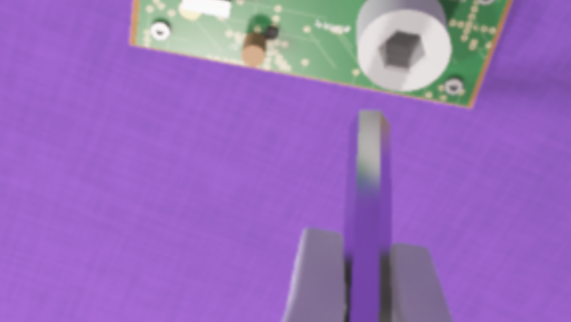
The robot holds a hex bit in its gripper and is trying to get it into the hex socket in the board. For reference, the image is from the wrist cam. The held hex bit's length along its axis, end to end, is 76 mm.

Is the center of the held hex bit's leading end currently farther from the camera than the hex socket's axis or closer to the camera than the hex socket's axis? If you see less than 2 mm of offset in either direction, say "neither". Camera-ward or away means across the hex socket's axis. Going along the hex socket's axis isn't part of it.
farther
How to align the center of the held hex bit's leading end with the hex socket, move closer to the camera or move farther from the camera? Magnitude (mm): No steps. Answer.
16 mm closer
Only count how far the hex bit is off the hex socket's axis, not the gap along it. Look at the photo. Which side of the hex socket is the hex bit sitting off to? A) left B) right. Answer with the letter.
A
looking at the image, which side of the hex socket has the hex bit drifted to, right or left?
left
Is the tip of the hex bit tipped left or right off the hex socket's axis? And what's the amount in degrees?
2.4 degrees right
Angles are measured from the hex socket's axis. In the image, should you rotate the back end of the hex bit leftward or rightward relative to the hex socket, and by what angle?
Rightward, 2.4°
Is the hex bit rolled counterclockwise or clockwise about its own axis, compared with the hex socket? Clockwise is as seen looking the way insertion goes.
counterclockwise
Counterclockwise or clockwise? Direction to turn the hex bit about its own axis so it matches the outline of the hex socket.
clockwise
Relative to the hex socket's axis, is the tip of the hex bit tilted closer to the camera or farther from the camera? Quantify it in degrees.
0.3 degrees farther
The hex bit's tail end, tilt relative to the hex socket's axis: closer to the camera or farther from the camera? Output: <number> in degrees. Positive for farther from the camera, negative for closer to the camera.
-0.3
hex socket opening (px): (403, 51)
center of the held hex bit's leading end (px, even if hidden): (370, 123)
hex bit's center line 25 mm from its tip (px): (368, 192)
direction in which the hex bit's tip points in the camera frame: [0.06, -0.61, 0.79]
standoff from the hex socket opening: 3 mm
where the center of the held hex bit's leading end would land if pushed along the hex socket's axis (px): (370, 117)
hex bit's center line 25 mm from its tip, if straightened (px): (373, 192)
